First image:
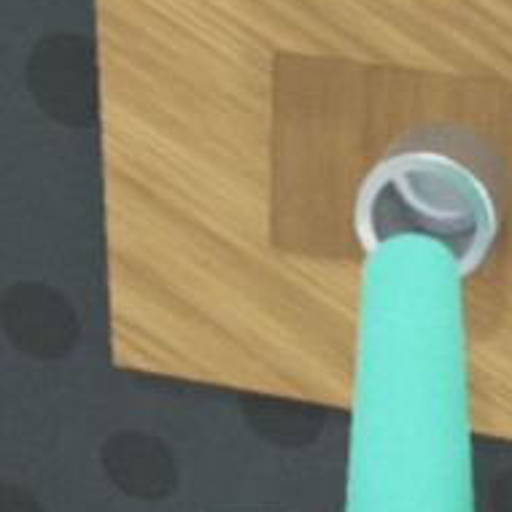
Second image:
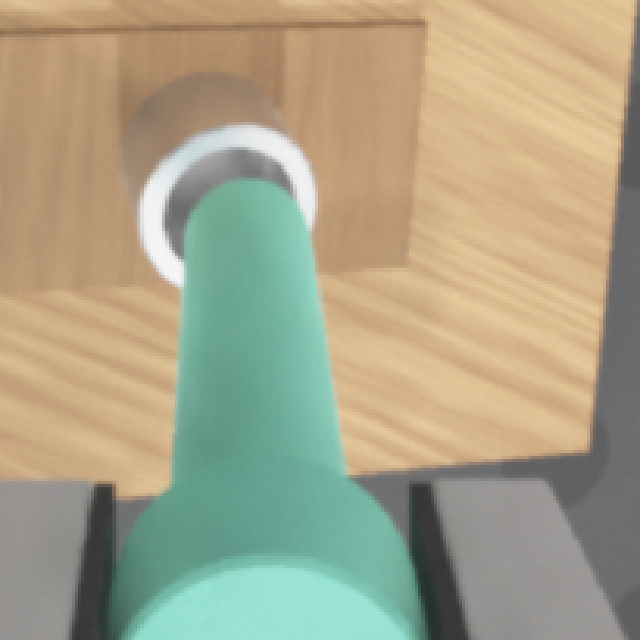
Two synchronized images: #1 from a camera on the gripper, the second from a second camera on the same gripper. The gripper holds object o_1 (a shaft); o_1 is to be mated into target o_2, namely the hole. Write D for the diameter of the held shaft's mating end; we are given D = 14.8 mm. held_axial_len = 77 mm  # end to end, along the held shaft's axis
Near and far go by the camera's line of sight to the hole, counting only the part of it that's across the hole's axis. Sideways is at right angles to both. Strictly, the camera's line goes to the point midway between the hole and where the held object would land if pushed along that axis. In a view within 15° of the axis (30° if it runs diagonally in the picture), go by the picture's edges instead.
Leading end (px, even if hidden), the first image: x=410, y=268
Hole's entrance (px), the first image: x=422, y=222
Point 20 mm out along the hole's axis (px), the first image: x=393, y=275
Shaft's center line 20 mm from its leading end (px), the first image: x=410, y=348
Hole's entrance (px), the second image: x=230, y=212
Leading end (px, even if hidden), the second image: x=247, y=234
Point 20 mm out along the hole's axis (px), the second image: x=271, y=304
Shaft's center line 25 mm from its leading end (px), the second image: x=252, y=337
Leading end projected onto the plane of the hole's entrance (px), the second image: x=226, y=189
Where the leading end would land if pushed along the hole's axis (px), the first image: x=425, y=240
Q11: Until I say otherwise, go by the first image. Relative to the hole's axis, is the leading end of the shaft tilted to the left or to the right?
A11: Left
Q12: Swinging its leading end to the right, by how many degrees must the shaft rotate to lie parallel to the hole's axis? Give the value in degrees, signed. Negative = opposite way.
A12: 15
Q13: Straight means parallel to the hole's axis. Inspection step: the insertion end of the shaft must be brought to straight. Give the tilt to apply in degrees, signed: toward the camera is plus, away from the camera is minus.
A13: -2°
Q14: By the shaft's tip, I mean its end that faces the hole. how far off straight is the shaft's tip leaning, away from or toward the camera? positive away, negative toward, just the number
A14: -2°
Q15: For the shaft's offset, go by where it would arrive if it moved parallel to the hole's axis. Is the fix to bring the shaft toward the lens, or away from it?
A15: Toward the lens, 3 mm.
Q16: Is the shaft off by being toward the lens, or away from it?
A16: Away from the lens, 3 mm.
